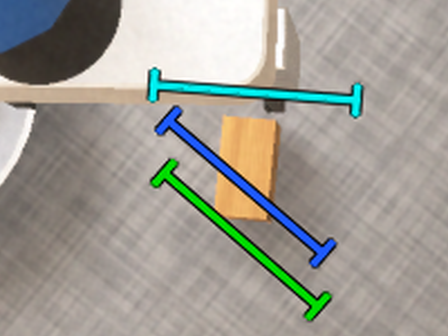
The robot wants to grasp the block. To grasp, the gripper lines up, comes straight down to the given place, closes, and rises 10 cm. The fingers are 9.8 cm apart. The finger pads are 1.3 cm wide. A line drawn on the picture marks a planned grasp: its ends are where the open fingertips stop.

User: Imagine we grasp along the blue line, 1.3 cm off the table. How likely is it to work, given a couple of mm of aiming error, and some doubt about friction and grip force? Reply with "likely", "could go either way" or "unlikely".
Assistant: likely
